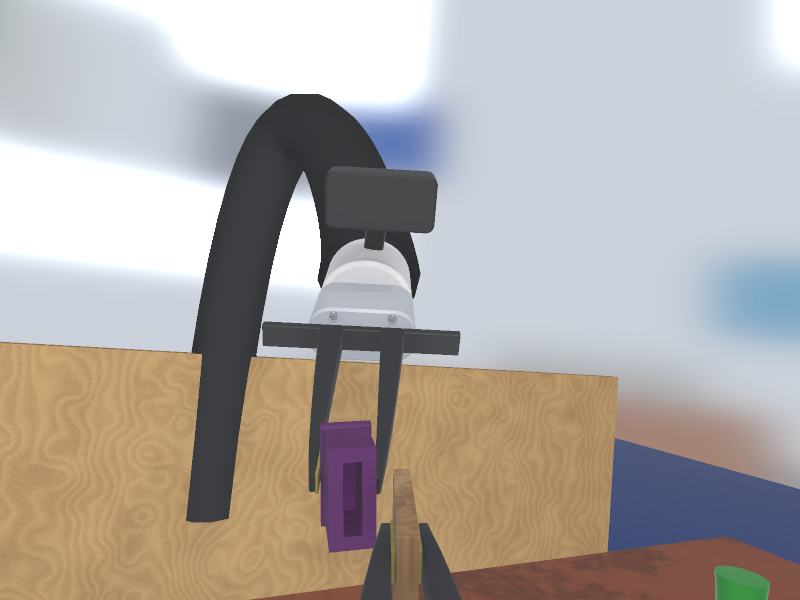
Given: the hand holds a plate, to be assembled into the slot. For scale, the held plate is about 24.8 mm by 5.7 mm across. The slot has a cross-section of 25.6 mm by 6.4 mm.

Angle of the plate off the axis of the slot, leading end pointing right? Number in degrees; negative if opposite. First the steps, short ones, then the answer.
Leading end at (401, 505)
30 mm back along its center line: (404, 549)
If it were straight, that would be at (422, 552)
The difference has a component of 15.6 px left
At about 3.59 px/mm, that's 15.6 / 3.59 = 4.3 mm
Its rear end leans asin(4.3 / 30) = 8° that way, so its leading end points right
=> 8

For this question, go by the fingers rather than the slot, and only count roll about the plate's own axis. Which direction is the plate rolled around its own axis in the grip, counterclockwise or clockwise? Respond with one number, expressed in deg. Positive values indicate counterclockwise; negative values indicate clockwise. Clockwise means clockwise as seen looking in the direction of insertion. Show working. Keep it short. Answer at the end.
Across its leading end, its midline runs from (392, 505) to (409, 505)
Square in the fingers, that would run from (392, 505) to (409, 505)
So it's rolled about 0°
=> 0

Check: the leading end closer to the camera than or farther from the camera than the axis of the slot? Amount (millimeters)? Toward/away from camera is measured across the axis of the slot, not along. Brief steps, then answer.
Leading end at (401, 505), slot at (352, 499)
Gap along the axis ≈ 4.0 mm
Pushed straight in, it lands at (398, 500)
Its miss has a component of 18.3 px farther from the camera
Scale that way ≈ 2.79 px/mm
Offset = 18.3 / 2.79 = 6.6 mm
=> farther, 6.6 mm

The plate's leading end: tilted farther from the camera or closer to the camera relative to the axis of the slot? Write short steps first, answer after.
If it were straight, the plate would be seen about 27° from end-on
It's seen about 22° from end-on
Its rear end leans 27 - 22 = 5° closer to the camera, so its leading end points farther from the camera
=> farther

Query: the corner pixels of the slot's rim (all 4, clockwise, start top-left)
(342, 463), (362, 461), (362, 535), (343, 537)

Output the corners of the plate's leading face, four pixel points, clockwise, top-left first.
(393, 468), (410, 468), (409, 542), (392, 542)
